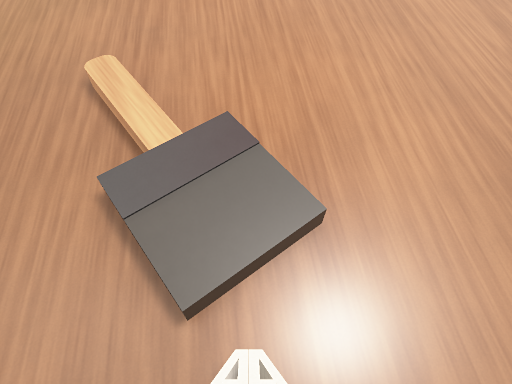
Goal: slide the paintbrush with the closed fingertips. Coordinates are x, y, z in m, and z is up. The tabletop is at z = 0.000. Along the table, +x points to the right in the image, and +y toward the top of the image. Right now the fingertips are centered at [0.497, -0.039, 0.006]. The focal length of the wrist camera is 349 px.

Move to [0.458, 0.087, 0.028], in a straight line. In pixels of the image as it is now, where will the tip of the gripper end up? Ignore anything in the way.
[170, 67]

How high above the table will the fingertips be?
0.028 m

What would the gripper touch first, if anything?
The paintbrush

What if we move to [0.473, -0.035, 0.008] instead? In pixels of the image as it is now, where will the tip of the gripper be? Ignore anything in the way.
[177, 348]

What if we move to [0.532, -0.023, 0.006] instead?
[347, 312]

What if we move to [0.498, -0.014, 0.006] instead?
[251, 289]
